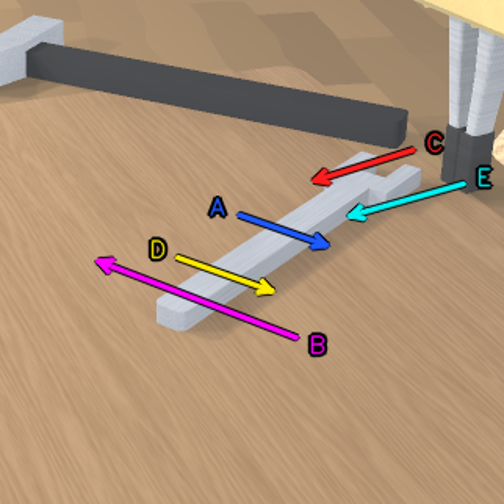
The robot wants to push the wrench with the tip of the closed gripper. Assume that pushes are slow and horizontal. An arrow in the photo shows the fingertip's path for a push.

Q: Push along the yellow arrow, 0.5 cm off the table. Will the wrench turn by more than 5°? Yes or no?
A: Yes
